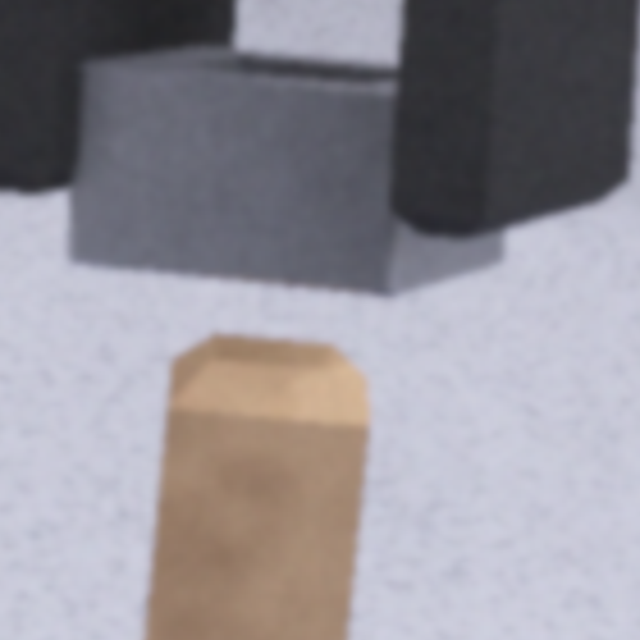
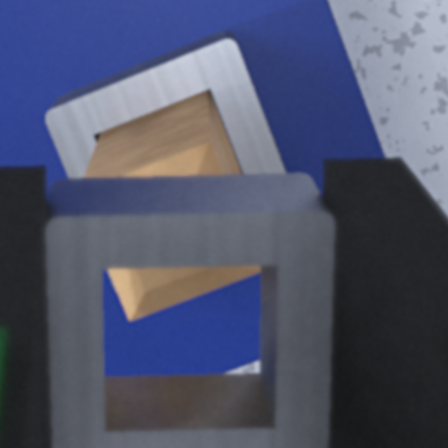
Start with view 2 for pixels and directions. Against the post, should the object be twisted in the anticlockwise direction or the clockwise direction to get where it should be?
anticlockwise
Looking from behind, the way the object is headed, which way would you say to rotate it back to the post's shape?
Counterclockwise.
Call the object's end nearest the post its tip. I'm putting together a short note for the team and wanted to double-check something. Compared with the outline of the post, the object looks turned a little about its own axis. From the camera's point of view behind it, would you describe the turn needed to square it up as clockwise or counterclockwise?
Counterclockwise
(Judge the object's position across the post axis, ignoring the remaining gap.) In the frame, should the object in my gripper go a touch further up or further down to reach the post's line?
up
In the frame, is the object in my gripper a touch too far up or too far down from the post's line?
down
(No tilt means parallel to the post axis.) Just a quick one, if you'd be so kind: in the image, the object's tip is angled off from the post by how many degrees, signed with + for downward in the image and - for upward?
-4°
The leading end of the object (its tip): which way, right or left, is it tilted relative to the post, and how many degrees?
Left, 4°
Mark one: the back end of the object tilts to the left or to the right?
right
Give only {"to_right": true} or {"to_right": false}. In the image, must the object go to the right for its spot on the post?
{"to_right": false}
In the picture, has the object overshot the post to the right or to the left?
It has overshot to the right.
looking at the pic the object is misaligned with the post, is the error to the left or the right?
to the right
